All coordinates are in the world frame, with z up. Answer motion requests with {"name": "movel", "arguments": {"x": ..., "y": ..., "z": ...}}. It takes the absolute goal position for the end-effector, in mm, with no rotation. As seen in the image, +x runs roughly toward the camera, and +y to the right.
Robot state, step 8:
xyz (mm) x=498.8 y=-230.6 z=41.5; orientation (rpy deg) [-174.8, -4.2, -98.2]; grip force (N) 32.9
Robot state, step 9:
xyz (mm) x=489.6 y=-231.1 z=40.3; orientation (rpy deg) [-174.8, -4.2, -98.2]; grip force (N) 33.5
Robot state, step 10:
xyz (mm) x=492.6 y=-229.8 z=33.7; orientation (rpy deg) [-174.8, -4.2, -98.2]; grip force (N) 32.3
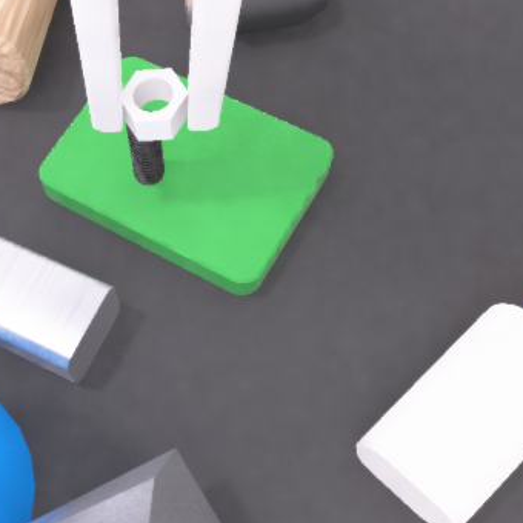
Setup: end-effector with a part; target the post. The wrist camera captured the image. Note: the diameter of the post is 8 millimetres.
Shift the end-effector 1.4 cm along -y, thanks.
{"name": "movel", "arguments": {"x": 492.6, "y": -243.8, "z": 33.7}}
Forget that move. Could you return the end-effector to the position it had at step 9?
{"name": "movel", "arguments": {"x": 489.6, "y": -231.1, "z": 40.3}}
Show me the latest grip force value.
32.3 N
